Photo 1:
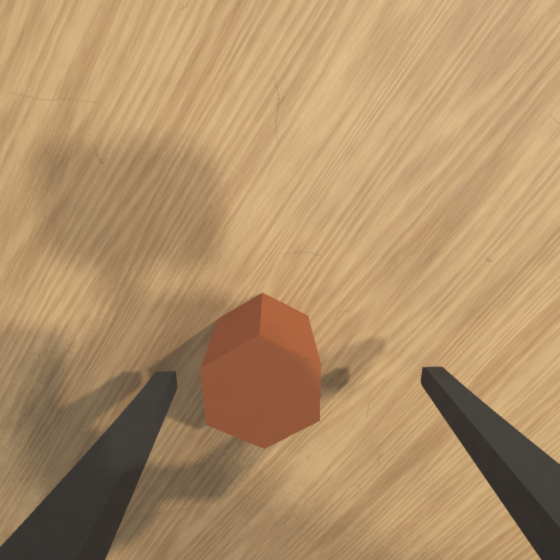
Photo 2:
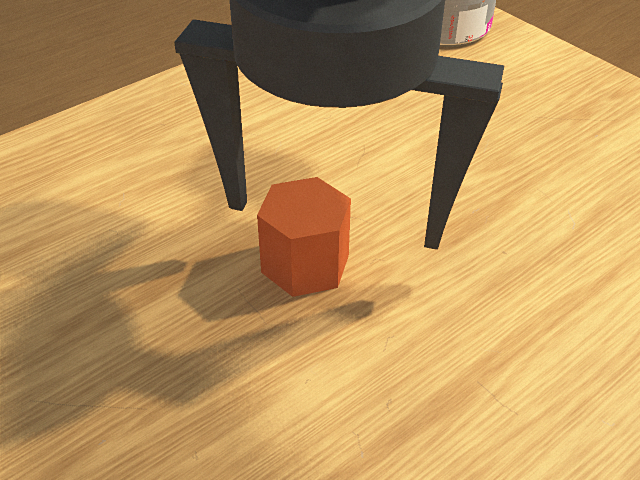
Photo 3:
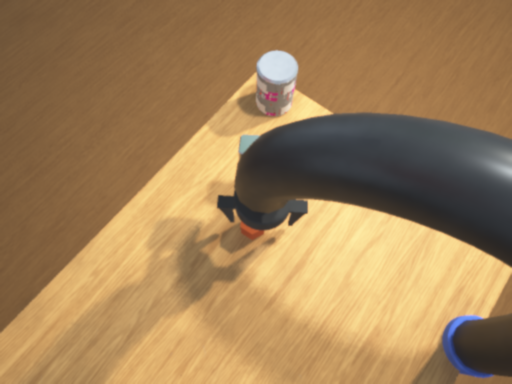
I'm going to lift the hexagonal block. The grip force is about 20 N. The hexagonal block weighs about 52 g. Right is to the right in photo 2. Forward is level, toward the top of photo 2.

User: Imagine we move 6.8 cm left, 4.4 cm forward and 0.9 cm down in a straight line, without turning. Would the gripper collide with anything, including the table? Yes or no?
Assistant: Yes
